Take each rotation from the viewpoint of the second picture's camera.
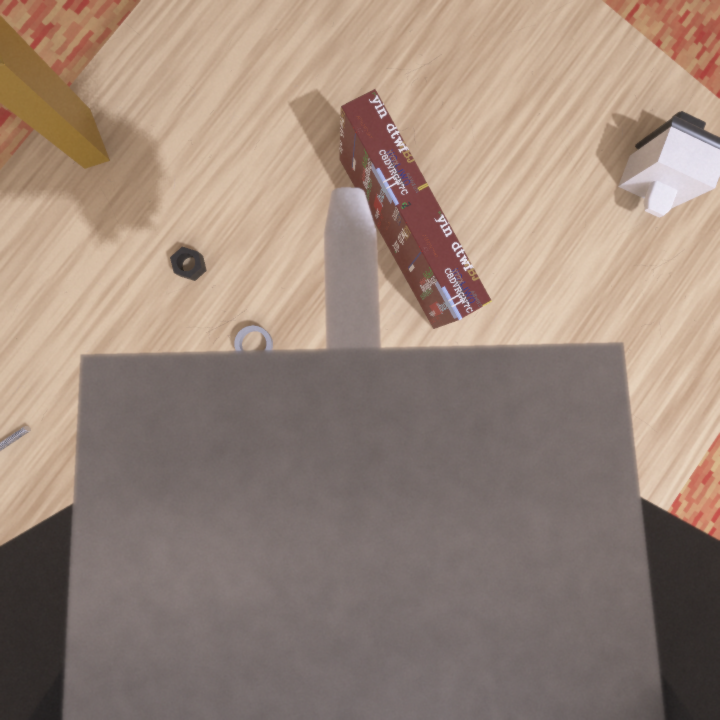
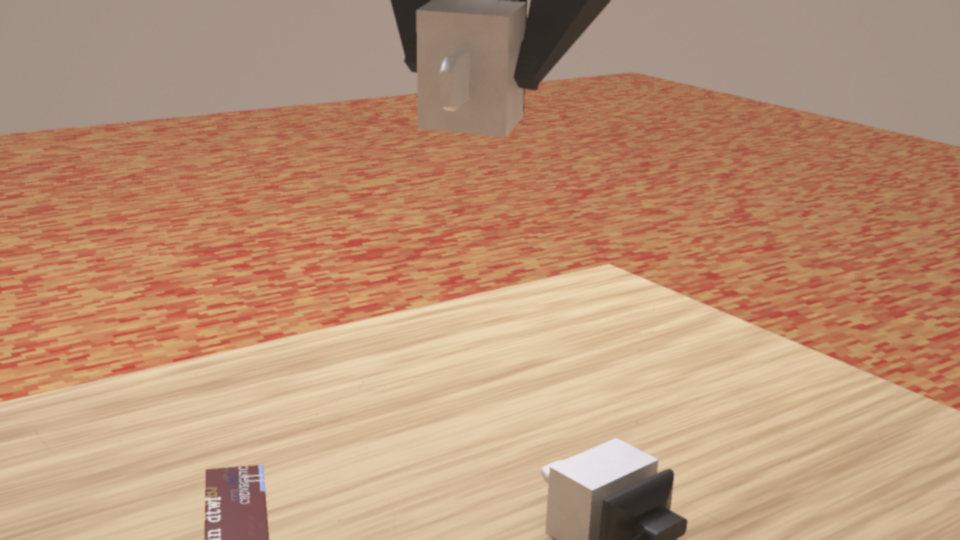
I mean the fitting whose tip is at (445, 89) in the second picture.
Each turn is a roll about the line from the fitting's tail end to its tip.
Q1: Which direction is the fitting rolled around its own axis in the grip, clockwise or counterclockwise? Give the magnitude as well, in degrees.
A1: 3° counterclockwise

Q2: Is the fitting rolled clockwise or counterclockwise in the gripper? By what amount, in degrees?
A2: 3° counterclockwise
